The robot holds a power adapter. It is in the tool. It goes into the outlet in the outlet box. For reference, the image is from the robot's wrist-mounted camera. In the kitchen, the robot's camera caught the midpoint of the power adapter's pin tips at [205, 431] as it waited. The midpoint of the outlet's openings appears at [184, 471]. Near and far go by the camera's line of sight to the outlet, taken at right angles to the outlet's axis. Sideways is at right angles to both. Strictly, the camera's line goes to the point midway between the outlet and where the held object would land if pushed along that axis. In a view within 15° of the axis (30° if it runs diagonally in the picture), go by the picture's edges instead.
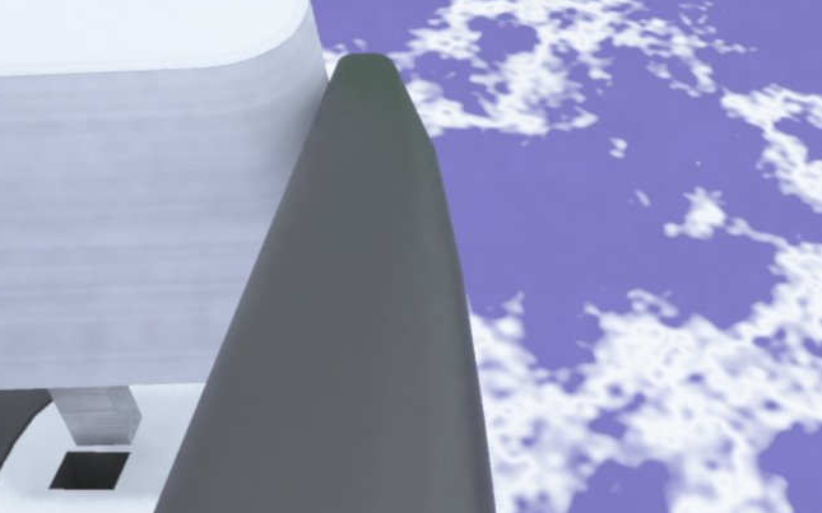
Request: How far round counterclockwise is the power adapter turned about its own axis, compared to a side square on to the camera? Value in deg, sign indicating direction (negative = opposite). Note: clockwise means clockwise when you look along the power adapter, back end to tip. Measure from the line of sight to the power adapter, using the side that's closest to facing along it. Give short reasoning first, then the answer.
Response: Across its tip, its midline runs from [84, 435] to [326, 427]
Square to the camera, that would run from [78, 487] to [321, 379]
So it's rolled about 31° clockwise
So: -31
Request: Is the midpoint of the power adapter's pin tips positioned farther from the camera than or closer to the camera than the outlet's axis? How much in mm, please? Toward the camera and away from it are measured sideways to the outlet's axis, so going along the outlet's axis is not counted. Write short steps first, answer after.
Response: Tip at [205, 431], outlet at [184, 471]
Gap along the axis ≈ 2.9 mm
Pushed straight in, it lands at [210, 447]
Its miss has a component of 11.7 px farther from the camera
Scale that way ≈ 6.42 px/mm
Offset = 11.7 / 6.42 = 1.8 mm
So: 1.8 mm farther
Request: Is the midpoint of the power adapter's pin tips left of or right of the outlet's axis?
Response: Right
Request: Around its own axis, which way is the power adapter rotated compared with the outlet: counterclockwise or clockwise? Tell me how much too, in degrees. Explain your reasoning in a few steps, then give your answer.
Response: Across its tip, its midline runs from [84, 435] to [326, 427]
Matched to the outlet, that would run from [86, 432] to [325, 430]
So it's rolled about 2° counterclockwise
So: 2 degrees counterclockwise
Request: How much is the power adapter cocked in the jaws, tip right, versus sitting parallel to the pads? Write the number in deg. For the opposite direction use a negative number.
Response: 2
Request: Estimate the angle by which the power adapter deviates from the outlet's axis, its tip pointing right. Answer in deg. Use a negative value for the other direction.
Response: 1
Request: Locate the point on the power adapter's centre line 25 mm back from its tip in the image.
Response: [141, 272]
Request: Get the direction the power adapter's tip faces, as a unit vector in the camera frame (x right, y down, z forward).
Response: [0.05, 0.80, 0.60]
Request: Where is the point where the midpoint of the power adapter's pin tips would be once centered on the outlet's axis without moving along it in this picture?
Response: [177, 455]
